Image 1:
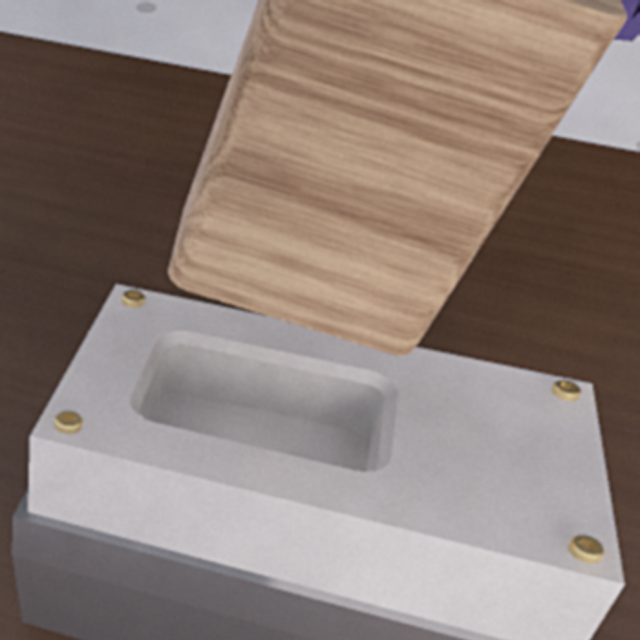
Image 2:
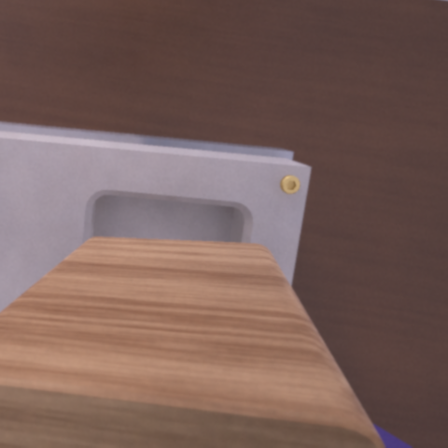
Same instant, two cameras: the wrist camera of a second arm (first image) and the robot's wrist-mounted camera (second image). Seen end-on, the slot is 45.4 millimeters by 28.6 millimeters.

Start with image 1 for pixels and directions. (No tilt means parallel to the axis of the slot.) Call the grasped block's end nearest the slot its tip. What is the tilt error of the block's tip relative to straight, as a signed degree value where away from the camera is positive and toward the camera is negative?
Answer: +4°
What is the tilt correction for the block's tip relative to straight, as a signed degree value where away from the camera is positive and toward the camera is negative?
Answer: -4°
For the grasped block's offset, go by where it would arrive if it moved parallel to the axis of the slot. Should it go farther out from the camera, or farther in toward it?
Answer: Farther in toward the camera, 2.7 mm.
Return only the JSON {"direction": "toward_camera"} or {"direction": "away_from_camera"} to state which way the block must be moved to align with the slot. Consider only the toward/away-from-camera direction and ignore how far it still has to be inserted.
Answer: {"direction": "toward_camera"}
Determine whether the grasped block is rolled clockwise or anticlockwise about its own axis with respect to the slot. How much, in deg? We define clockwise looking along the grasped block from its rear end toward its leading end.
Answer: 6° anticlockwise
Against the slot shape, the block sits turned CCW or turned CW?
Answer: CCW
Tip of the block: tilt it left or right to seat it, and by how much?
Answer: Right by 11°
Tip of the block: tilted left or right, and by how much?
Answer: Left by 11°
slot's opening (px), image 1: [265, 395]
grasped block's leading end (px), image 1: [293, 277]
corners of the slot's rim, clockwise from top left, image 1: [170, 332], [389, 380], [378, 469], [135, 411]
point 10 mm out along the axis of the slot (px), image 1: [275, 353]
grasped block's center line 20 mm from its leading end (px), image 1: [338, 183]
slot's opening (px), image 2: [165, 249]
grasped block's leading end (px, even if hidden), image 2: [173, 297]
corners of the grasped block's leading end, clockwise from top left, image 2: [84, 237], [271, 245], [269, 361], [85, 343]
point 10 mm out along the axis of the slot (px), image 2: [168, 262]
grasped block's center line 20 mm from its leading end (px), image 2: [165, 336]
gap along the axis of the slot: 25.0 mm
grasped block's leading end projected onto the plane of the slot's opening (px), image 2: [164, 257]
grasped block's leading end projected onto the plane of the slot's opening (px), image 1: [268, 387]
